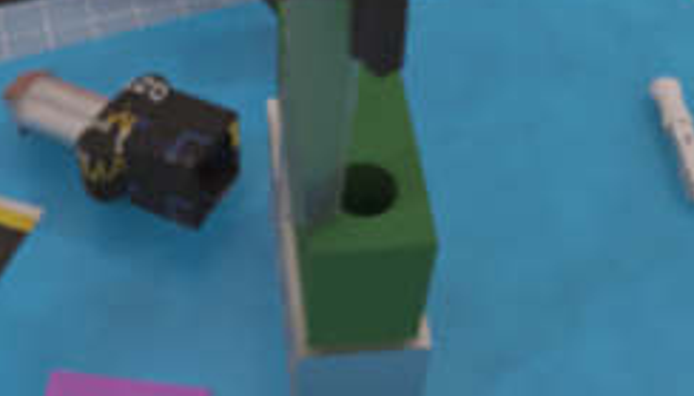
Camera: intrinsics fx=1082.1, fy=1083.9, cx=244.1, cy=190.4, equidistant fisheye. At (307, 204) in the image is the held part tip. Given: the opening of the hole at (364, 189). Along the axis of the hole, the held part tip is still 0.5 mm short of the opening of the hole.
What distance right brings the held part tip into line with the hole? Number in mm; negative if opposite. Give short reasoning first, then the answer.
Tip at (307, 204), hole at (364, 189)
Gap along the axis ≈ 0.5 mm
Pushed straight in, it lands at (307, 205)
Its miss has a component of 55.2 px left
Scale that way ≈ 4.67 px/mm
Offset = 55.2 / 4.67 = 11.8 mm
Answer: +11.8

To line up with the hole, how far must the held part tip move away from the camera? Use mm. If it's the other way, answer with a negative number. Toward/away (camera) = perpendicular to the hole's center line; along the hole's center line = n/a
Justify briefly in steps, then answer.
Tip at (307, 204), hole at (364, 189)
Gap along the axis ≈ 0.5 mm
Pushed straight in, it lands at (307, 205)
Its miss has a component of 20.2 px toward the camera
Scale that way ≈ 3.75 px/mm
Offset = 20.2 / 3.75 = 5.4 mm
Answer: +5.4

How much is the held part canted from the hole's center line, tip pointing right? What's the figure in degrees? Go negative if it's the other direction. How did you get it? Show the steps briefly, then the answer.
Tip at (307, 204)
50 mm back along its center line: (322, 47)
If it were straight, that would be at (313, 36)
The difference has a component of 10.4 px right
At about 5.68 px/mm, that's 10.4 / 5.68 = 1.8 mm
Its rear end leans asin(1.8 / 50) = 2° that way, so its tip points left
Answer: -2

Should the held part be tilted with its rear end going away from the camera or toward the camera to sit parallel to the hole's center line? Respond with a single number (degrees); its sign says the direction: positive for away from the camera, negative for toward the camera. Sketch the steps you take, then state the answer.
If it were straight, the held part would be seen about 36° from end-on
It's seen about 33° from end-on
Its rear end leans 36 - 33 = 3° toward the camera, so its tip points away from the camera
Answer: +3

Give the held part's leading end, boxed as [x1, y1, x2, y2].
[279, 180, 336, 228]

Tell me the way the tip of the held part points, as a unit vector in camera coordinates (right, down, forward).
[0.00, 0.56, 0.83]

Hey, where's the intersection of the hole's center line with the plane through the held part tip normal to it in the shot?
(364, 187)

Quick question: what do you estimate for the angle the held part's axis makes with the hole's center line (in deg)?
4 degrees
